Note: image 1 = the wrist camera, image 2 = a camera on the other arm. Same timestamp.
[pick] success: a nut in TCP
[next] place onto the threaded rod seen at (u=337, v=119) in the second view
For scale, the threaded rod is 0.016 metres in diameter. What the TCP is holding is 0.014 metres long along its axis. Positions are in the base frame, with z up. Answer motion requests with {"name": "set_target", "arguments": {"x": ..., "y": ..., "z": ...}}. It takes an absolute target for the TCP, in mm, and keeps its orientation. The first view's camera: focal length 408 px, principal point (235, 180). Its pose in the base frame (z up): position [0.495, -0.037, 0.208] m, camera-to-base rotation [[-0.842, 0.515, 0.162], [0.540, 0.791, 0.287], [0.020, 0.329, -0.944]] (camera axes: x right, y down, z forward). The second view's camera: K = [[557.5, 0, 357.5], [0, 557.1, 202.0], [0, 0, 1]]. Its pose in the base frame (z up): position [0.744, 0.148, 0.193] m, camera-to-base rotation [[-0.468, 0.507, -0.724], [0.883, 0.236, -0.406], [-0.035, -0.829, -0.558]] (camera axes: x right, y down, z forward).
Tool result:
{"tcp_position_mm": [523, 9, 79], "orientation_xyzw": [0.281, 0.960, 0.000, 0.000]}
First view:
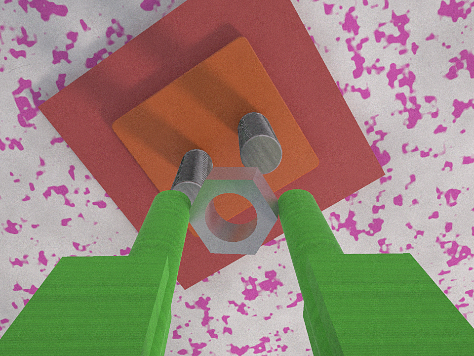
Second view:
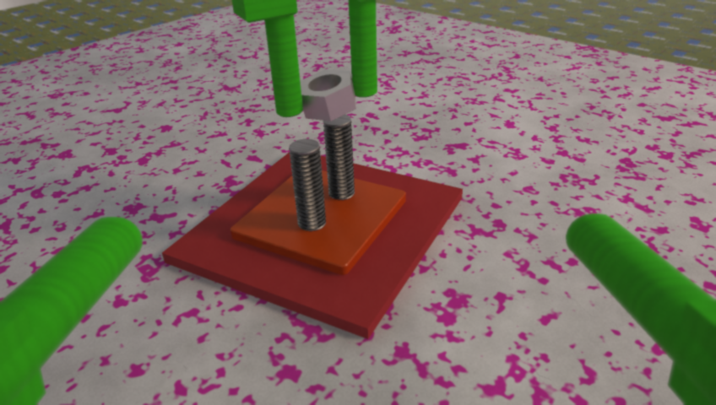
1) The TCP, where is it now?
[523, 9, 79]
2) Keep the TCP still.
{"name": "set_target", "arguments": {"x": 523, "y": 9, "z": 79}}
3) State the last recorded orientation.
[0.281, 0.960, 0.000, 0.000]
